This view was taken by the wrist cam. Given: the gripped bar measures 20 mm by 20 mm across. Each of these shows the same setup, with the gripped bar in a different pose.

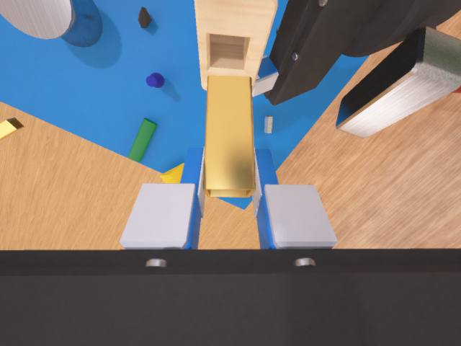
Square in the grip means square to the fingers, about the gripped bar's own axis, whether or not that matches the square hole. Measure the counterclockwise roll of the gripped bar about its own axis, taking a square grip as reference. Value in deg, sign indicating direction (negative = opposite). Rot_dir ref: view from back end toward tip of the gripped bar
0
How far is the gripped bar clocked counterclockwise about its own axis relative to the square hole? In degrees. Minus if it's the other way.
3
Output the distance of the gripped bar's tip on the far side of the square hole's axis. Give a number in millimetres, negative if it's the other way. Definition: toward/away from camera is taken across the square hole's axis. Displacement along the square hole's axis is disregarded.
-5
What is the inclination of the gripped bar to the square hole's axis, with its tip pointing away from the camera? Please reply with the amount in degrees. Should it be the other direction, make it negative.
2
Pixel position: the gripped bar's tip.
(229, 91)
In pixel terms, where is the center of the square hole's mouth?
(228, 56)
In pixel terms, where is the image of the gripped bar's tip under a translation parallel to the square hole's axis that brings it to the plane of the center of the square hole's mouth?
(229, 48)
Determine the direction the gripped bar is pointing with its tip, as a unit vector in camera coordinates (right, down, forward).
[0.00, -0.97, 0.26]

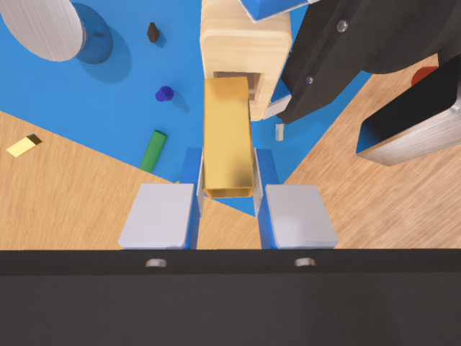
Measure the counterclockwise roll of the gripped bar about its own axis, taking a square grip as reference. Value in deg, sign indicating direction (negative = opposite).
3
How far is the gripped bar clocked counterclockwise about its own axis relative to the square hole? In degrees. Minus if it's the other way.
3
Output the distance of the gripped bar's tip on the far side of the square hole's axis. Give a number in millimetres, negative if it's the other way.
-2
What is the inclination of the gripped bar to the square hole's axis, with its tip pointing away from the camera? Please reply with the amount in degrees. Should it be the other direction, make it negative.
4
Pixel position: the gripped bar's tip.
(226, 93)
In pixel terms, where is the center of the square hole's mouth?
(237, 90)
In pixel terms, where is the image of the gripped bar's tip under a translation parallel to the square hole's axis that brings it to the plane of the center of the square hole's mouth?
(226, 87)
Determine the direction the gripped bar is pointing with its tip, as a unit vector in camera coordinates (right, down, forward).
[-0.03, -0.96, 0.29]

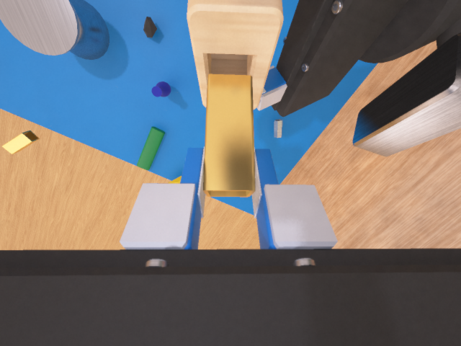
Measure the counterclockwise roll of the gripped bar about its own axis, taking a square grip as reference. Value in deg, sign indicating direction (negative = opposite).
0
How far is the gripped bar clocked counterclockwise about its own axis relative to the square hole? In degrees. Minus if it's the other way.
0
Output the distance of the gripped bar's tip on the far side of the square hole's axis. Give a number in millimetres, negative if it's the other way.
0
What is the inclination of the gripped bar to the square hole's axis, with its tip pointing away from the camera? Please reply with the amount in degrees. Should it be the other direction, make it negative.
0
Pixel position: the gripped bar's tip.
(229, 90)
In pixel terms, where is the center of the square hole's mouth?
(229, 75)
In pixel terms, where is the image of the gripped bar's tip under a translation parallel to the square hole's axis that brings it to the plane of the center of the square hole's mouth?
(229, 75)
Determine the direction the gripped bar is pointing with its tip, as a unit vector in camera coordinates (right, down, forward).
[0.00, -0.97, 0.23]

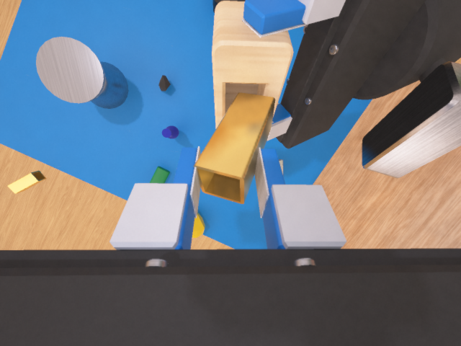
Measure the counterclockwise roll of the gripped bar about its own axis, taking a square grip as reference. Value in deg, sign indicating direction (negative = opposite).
6
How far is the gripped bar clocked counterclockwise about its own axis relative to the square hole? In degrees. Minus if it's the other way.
7
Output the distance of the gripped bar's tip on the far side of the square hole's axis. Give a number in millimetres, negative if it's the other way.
3
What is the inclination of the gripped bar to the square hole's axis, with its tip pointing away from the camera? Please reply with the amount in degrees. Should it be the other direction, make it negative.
10
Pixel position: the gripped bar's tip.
(255, 111)
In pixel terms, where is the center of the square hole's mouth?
(243, 102)
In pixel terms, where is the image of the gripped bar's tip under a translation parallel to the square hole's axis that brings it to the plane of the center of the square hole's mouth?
(254, 104)
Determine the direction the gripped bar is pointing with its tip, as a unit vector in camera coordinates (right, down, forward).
[0.34, -0.77, 0.53]
